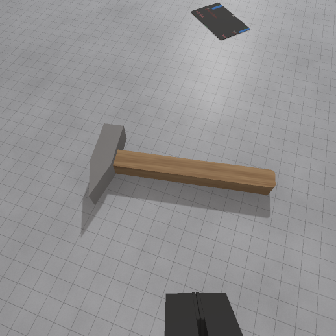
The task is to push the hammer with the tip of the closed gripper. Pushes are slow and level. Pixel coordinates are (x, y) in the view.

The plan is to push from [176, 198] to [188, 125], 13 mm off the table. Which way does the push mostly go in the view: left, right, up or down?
up

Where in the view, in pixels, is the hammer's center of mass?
[116, 158]

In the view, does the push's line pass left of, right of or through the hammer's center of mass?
Right of it

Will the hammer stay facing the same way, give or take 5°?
No.
